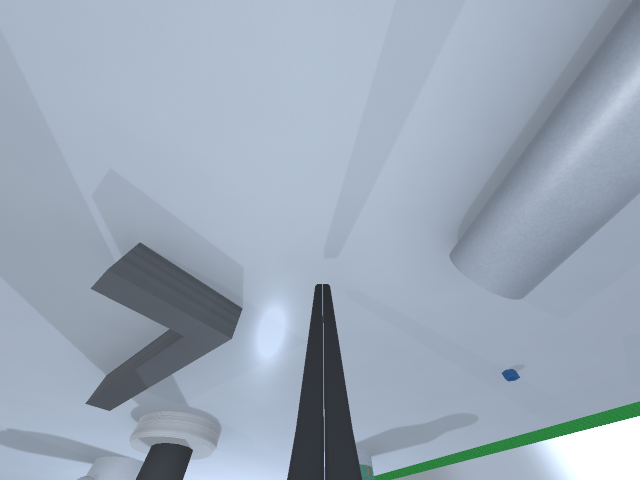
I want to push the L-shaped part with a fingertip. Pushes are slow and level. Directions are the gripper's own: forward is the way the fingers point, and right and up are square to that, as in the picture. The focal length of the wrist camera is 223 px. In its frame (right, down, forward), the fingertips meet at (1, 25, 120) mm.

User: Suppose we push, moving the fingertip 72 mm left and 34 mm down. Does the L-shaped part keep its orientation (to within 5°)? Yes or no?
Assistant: Yes

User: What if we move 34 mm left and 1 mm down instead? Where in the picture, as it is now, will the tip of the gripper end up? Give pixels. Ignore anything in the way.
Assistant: (260, 288)
